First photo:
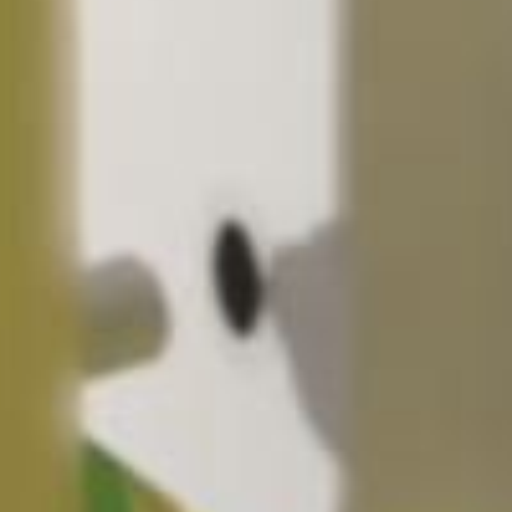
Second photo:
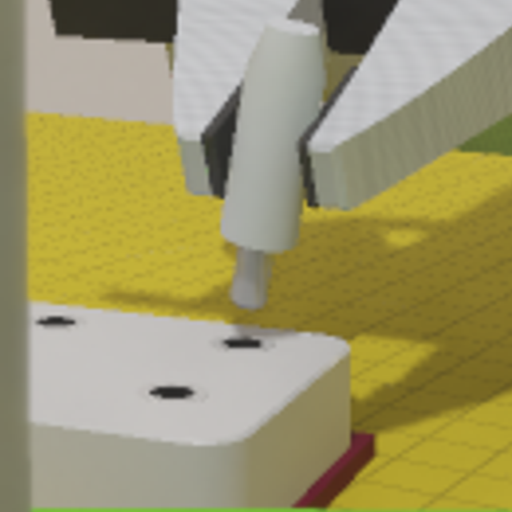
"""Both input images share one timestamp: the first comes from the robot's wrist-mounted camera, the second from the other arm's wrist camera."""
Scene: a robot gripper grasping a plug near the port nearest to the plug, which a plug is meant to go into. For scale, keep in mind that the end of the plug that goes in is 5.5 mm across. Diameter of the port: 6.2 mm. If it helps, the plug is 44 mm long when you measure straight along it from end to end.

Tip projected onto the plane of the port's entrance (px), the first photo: (258, 287)
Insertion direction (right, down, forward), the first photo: [0.92, -0.14, 0.37]
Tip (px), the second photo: (247, 304)
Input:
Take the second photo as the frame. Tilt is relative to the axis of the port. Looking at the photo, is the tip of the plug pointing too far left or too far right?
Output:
It's pointing too far left.
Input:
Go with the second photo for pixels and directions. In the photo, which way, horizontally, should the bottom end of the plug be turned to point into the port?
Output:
Right
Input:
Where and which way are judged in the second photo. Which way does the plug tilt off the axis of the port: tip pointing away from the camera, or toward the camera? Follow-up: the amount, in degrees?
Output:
Away, 10°
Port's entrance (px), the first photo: (237, 278)
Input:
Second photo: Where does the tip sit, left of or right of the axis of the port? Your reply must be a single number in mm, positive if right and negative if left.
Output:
1
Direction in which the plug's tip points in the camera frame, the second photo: [-0.14, 0.97, 0.18]
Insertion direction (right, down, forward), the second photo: [0.00, 1.00, 0.01]
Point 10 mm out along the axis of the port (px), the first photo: (51, 304)
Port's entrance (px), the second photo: (242, 343)
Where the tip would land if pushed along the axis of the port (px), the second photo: (247, 339)
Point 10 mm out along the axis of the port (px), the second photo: (242, 277)
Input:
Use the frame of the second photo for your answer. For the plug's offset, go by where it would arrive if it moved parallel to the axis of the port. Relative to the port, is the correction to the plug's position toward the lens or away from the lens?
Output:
Toward the lens
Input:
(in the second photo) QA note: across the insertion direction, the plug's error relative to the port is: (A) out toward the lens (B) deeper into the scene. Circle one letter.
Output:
B
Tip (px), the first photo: (158, 301)
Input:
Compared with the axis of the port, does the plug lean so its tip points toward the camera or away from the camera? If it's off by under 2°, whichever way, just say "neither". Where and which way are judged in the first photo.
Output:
Toward
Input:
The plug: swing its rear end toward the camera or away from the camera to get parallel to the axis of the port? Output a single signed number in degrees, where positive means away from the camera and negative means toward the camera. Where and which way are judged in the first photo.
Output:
-9
